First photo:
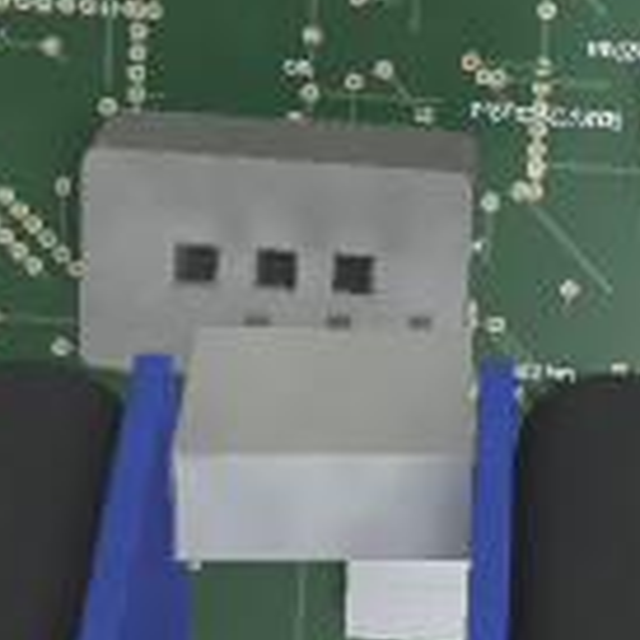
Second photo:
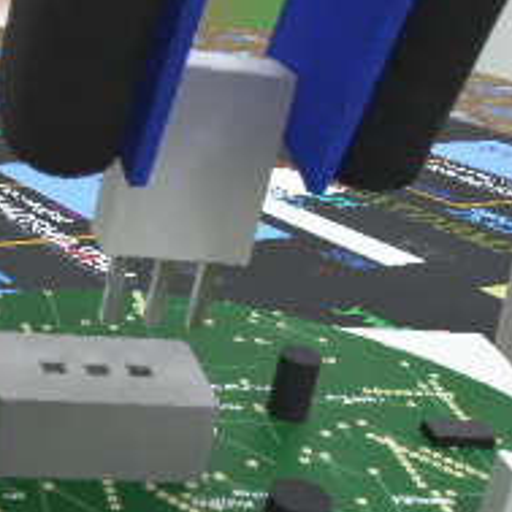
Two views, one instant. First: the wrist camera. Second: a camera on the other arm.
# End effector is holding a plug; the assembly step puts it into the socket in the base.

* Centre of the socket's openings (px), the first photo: [274, 270]
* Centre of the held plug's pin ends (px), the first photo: [340, 326]
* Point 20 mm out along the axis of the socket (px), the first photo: [241, 373]
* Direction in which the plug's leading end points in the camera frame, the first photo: [-0.05, -0.33, 0.94]
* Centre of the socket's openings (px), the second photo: [96, 367]
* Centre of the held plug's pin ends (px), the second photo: [150, 322]
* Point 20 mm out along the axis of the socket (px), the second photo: [124, 206]
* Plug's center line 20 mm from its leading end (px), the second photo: [190, 156]
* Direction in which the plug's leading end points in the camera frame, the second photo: [-0.15, 0.91, 0.38]
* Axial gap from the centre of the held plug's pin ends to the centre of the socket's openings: 7 mm
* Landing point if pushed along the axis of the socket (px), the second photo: [140, 375]
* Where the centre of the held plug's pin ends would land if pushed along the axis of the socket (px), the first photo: [347, 293]
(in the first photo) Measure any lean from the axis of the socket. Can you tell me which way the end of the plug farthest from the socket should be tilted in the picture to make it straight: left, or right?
Left
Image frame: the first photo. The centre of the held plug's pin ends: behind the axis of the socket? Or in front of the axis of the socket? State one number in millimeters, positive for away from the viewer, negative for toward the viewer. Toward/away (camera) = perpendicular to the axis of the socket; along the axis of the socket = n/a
0
